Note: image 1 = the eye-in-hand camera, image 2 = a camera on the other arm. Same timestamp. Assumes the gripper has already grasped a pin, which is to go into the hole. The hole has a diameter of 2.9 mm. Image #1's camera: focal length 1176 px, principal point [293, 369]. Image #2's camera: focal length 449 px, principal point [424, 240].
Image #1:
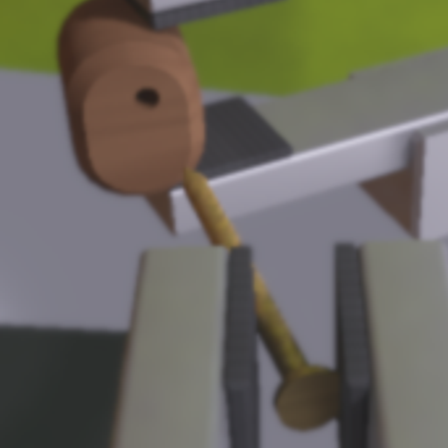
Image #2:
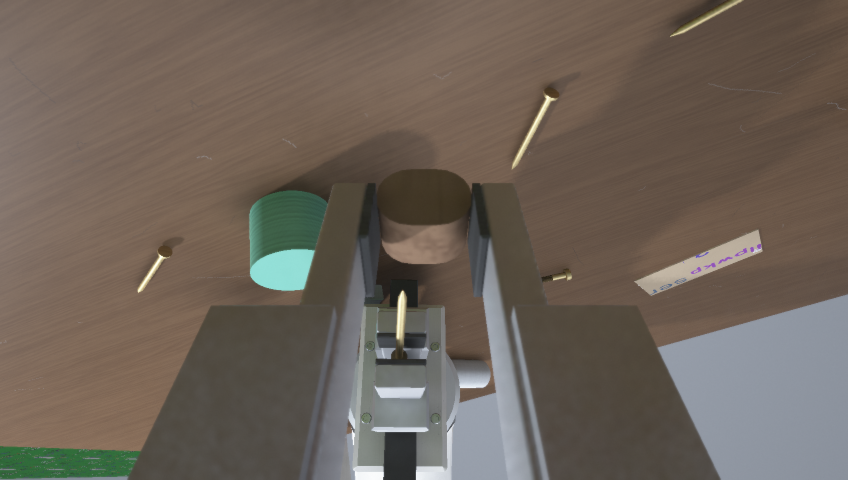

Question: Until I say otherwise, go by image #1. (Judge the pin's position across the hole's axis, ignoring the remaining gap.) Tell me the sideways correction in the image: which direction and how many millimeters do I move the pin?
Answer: Left, 2 mm
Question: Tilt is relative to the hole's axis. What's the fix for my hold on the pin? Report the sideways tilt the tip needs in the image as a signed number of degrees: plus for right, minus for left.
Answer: 6°
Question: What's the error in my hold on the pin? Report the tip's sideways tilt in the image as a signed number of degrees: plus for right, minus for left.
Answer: -6°
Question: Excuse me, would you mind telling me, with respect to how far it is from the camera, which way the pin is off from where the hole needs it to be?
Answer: Too near the camera
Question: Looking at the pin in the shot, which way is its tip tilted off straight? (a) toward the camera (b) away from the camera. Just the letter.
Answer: b
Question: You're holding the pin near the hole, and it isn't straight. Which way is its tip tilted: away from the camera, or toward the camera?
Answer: away
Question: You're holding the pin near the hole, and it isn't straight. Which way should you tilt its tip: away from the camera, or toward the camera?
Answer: toward
